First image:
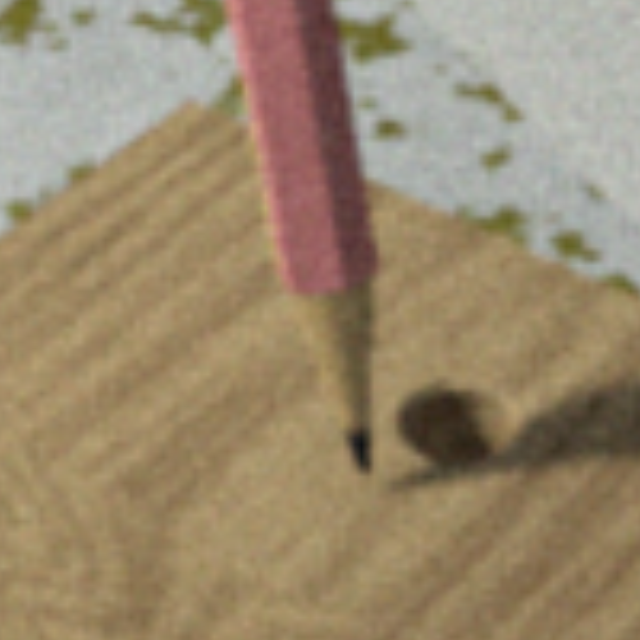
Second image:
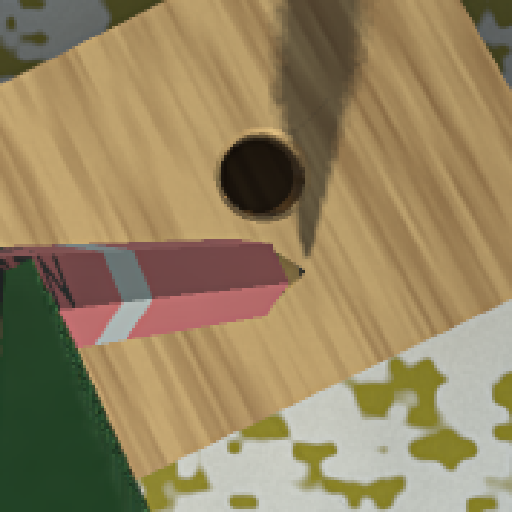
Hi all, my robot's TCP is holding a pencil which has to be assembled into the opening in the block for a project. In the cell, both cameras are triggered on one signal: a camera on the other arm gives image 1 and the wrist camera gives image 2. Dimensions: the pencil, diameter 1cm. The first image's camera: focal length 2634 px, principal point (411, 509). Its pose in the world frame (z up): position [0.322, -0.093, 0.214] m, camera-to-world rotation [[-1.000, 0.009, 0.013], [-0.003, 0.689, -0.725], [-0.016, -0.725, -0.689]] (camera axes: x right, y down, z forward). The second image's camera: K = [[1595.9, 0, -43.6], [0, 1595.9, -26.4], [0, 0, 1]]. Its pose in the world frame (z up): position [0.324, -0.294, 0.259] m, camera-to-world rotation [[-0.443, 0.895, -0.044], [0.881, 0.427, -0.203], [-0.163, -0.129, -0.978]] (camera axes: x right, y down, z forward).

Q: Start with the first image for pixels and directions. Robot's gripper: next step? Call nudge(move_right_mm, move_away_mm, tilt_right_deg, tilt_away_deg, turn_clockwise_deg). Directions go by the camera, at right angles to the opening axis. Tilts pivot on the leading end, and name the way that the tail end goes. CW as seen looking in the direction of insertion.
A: nudge(9.4, 9.6, 8, -19, 0)

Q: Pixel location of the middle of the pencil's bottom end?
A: (364, 472)

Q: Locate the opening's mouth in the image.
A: (458, 421)

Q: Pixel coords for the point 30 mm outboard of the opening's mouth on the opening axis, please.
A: (457, 177)

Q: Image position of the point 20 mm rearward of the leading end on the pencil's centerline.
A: (330, 279)

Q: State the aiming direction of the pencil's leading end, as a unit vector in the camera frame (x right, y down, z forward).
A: [0.15, 0.90, 0.42]

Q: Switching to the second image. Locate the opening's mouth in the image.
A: (262, 175)

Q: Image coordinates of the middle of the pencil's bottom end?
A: (300, 271)

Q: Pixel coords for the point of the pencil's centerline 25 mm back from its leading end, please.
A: (235, 278)

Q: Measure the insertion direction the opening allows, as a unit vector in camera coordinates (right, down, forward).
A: [0.16, 0.13, 0.98]

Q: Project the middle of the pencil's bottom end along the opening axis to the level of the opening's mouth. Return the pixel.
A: (299, 270)

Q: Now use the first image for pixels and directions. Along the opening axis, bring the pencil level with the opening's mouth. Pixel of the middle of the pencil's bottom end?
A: (365, 488)

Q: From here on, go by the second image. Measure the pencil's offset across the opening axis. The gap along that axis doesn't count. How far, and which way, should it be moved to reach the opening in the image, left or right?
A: 4.6 mm left

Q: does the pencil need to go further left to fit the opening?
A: yes
